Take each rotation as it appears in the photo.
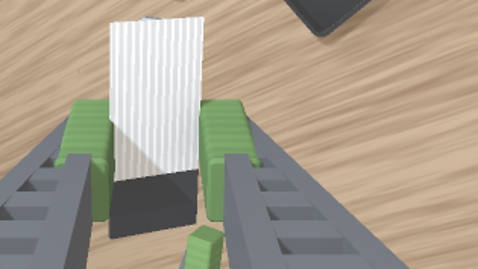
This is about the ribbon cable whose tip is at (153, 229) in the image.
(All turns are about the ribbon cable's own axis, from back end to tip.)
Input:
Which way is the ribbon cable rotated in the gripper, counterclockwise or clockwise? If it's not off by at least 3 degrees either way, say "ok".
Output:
Counterclockwise
